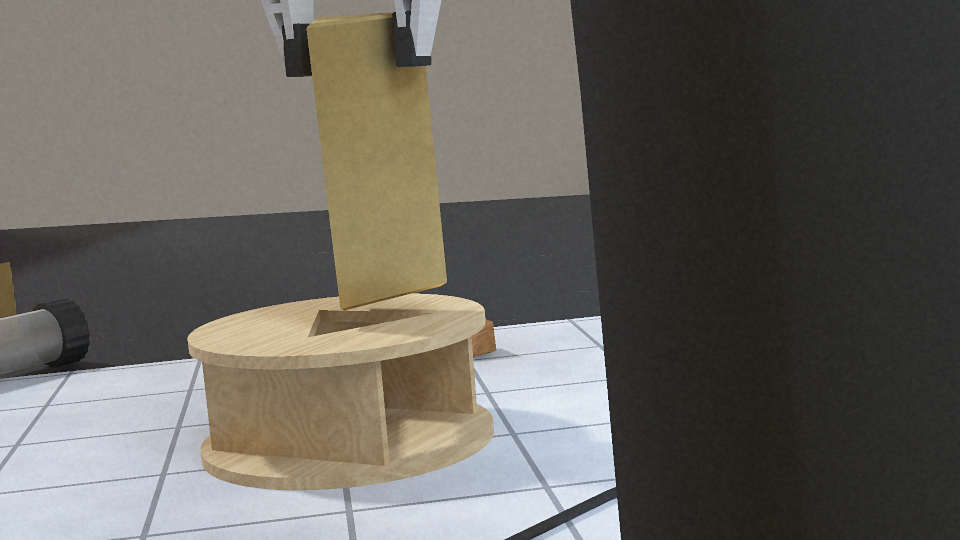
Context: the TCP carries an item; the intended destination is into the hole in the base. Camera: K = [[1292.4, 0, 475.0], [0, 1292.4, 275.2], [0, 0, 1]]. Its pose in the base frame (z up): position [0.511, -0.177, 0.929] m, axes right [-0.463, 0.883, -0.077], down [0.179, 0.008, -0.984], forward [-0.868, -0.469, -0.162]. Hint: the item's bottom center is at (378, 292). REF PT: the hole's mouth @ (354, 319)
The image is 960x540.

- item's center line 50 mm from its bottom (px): (362, 150)
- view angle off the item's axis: 75.1°
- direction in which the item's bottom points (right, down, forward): [0.09, 0.96, 0.25]
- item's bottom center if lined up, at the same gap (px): (351, 296)
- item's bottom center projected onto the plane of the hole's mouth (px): (380, 315)
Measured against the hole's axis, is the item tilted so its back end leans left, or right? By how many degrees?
left, 1.3°
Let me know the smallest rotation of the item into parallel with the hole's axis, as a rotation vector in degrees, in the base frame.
[2, -5, 0]
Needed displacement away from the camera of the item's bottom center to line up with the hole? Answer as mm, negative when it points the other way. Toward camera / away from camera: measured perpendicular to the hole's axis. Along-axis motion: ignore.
-3
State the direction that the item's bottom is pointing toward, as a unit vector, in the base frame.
[-0.09, -0.03, -1.00]
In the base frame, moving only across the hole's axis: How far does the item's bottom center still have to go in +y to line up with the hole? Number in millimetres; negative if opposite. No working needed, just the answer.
-6
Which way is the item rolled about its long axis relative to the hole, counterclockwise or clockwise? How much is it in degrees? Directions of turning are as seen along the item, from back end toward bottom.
counterclockwise, 0.3°
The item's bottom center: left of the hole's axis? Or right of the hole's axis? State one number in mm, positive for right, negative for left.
9
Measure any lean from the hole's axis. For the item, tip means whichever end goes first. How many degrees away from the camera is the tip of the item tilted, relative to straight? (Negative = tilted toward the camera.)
5.2°
